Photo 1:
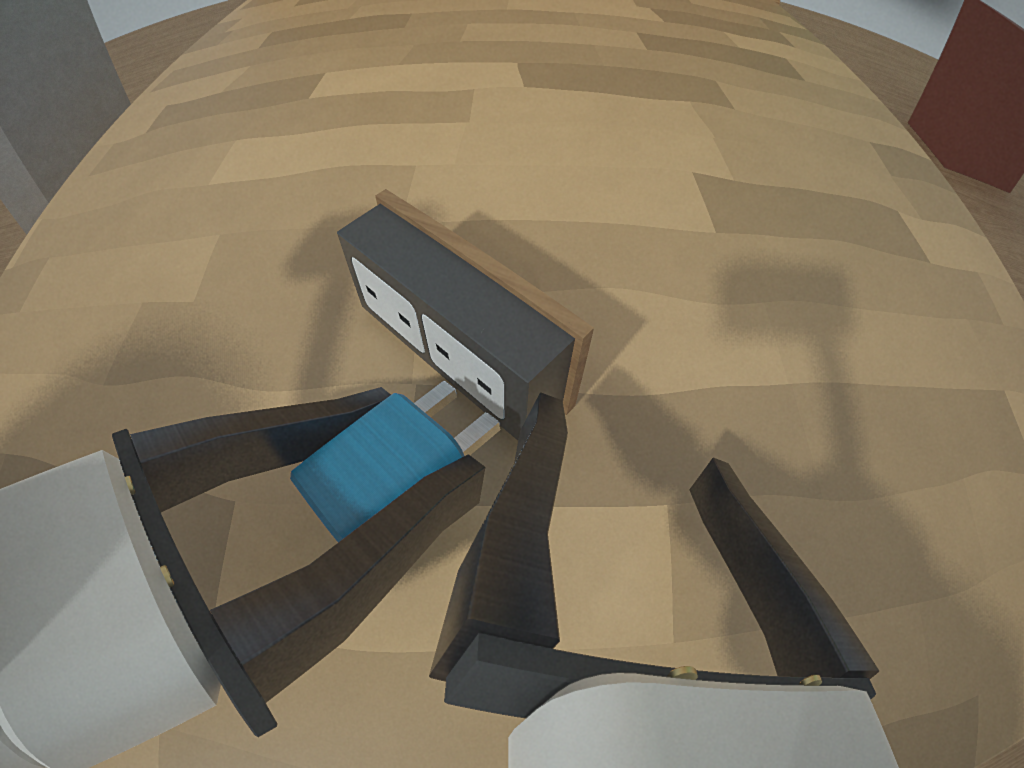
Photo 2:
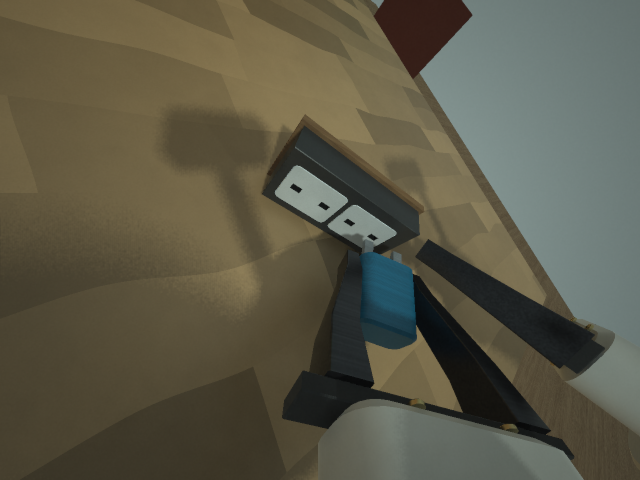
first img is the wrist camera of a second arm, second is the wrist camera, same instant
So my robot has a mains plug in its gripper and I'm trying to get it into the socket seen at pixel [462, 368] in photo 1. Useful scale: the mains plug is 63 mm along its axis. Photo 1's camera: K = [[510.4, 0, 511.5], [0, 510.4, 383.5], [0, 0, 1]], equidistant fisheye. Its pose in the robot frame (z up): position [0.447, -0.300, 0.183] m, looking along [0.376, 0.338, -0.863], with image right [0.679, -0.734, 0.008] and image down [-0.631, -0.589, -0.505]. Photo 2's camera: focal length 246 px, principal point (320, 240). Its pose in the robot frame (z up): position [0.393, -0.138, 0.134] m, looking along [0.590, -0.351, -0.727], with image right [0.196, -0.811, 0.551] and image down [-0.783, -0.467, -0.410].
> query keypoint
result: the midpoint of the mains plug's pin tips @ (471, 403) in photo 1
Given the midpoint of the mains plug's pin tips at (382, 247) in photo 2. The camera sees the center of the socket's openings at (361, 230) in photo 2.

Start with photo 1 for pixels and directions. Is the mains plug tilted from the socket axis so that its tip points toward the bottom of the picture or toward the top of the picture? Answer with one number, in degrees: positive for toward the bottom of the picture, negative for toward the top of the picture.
4
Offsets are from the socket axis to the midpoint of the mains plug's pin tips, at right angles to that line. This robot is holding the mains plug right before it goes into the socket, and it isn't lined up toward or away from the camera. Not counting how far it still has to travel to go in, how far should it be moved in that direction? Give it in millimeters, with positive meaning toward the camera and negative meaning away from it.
-11.9 mm
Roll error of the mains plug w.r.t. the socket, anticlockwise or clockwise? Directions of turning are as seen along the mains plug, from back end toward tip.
anticlockwise
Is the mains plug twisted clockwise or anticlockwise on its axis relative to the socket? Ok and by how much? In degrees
13° anticlockwise
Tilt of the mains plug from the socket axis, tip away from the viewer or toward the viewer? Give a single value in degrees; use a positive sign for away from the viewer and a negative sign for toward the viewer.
3
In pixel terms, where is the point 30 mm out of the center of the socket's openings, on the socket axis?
(401, 422)
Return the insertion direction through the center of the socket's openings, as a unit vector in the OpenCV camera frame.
[0.68, -0.63, 0.38]
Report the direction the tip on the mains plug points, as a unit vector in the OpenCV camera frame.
[0.71, -0.57, 0.42]
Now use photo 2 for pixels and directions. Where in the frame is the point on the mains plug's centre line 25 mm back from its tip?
(381, 277)
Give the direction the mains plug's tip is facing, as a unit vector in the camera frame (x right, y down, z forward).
[0.19, -0.73, 0.65]
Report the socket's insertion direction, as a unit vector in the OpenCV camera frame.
[0.20, -0.78, 0.59]
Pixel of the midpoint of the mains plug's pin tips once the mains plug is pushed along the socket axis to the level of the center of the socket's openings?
(382, 236)
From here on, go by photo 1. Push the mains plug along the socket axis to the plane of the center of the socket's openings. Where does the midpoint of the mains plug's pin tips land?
(492, 384)
